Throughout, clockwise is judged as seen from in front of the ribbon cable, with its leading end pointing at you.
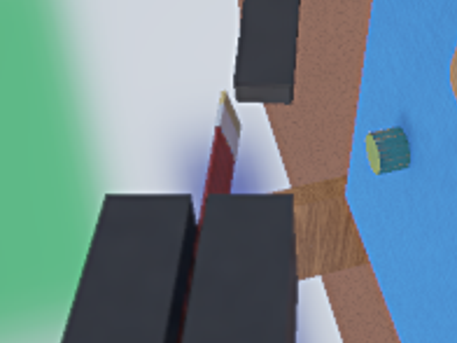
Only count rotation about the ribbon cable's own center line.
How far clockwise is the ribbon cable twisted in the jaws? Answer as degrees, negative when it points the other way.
+14
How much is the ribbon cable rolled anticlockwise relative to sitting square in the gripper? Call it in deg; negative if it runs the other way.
-14
